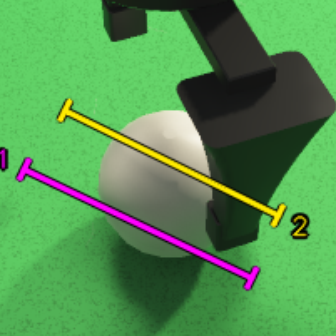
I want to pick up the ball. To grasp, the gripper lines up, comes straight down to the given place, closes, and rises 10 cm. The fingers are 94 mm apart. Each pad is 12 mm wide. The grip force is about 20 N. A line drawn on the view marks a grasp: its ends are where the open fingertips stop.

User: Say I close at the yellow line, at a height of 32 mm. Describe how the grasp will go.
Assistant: It's held firmly, and lifts cleanly.
